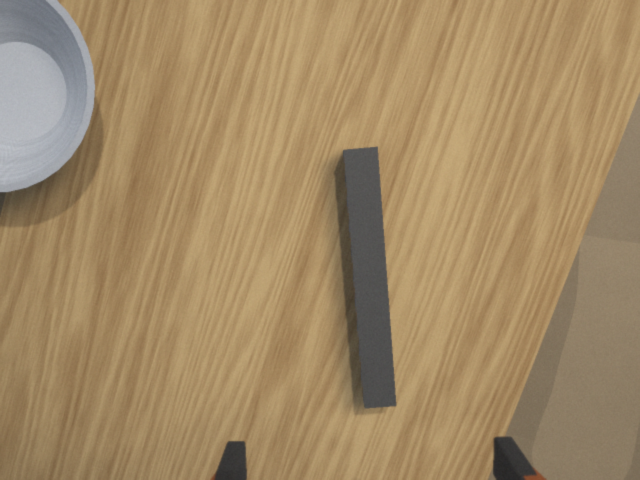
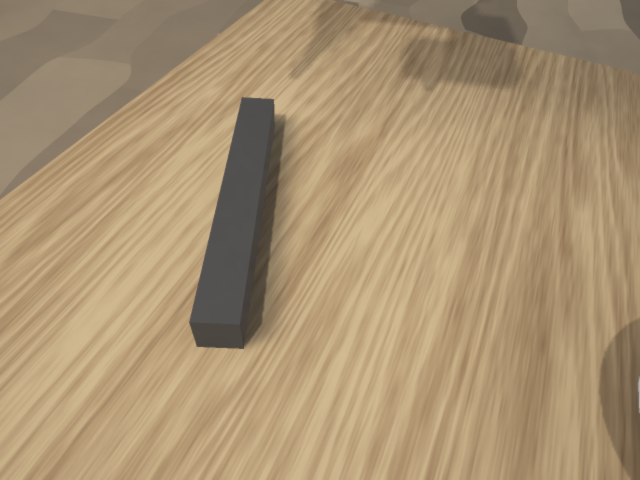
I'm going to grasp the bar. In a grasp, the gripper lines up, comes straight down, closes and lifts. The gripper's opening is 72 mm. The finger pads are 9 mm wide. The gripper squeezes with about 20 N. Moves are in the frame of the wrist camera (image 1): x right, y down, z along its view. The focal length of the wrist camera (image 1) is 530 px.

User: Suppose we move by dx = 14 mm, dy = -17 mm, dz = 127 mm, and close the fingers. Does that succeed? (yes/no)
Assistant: yes

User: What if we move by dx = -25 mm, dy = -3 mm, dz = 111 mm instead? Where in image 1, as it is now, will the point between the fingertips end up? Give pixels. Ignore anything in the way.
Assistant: [298, 361]

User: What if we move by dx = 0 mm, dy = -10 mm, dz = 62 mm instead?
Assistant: [355, 372]

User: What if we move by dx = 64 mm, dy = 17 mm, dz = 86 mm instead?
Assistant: [491, 417]

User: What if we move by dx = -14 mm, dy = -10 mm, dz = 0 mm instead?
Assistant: [320, 422]
